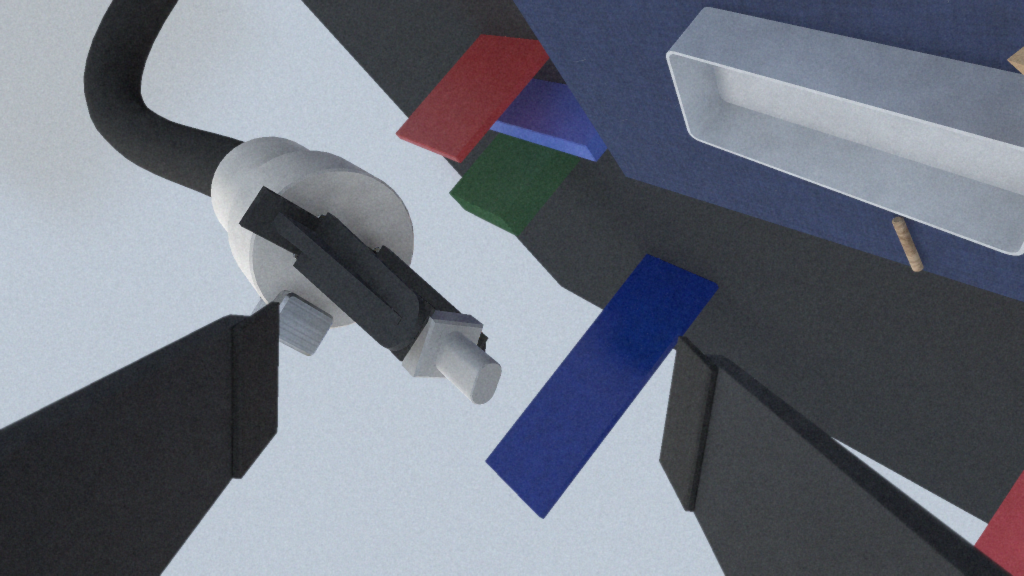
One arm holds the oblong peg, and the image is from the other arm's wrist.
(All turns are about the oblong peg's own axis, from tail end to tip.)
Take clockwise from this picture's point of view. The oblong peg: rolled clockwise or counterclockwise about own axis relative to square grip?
Counterclockwise
